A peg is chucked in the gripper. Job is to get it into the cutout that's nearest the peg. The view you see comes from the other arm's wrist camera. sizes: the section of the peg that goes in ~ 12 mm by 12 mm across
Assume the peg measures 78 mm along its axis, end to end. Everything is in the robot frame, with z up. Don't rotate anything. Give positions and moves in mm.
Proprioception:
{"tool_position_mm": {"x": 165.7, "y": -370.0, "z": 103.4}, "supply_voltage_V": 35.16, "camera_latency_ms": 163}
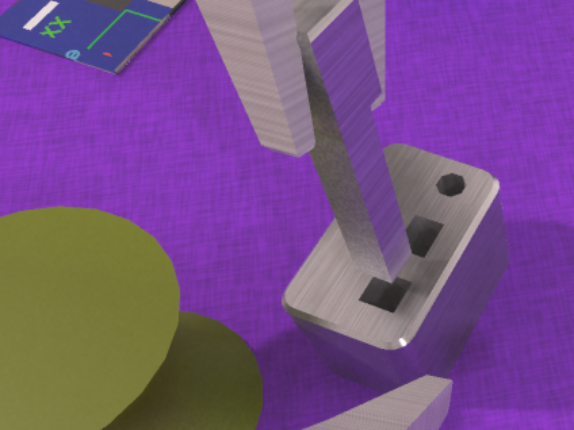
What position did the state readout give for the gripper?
{"x": 165.7, "y": -370.0, "z": 103.4}

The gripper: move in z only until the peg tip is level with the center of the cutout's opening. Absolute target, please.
{"x": 165.7, "y": -370.0, "z": 94.2}
